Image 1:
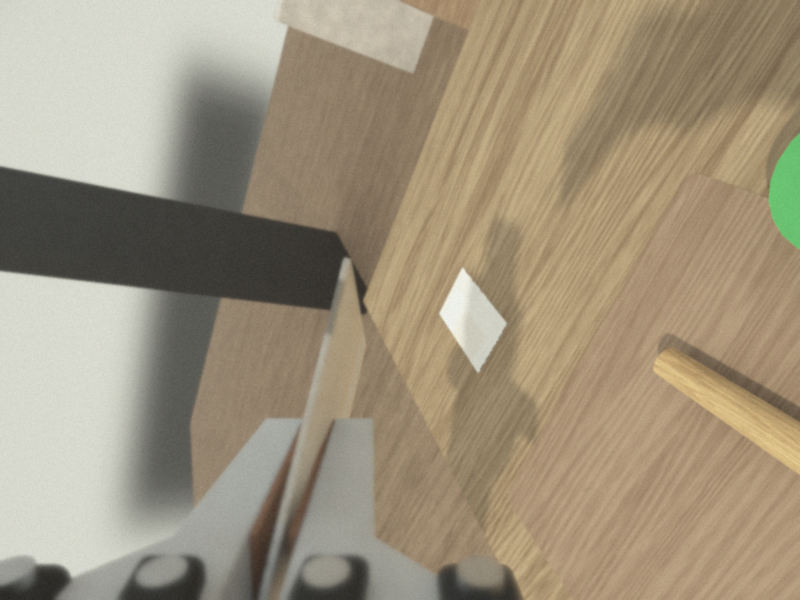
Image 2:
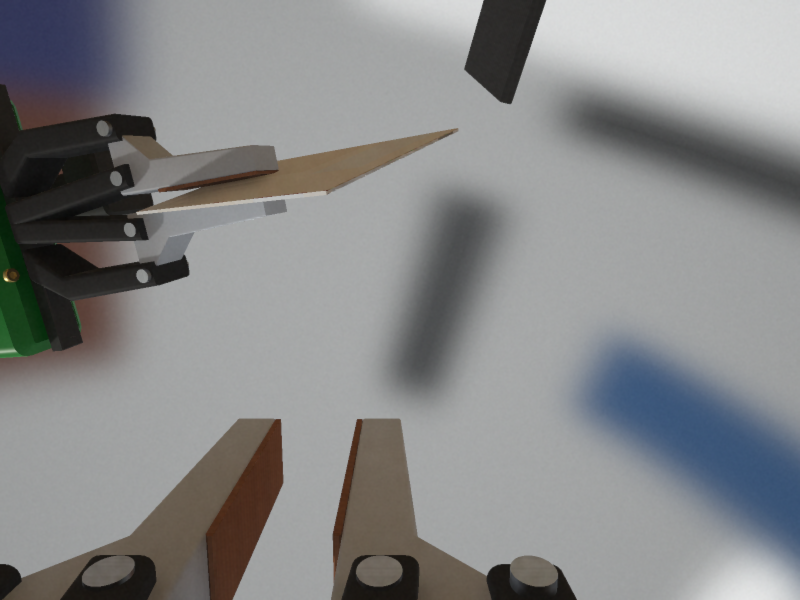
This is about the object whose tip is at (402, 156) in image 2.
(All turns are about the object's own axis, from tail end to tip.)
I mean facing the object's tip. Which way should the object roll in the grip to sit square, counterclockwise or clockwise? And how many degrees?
clockwise, 12°
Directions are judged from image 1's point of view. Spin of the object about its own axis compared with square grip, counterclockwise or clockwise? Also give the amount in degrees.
clockwise, 12°
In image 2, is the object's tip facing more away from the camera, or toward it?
toward
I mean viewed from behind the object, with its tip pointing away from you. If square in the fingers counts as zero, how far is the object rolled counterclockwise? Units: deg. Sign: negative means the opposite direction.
-12
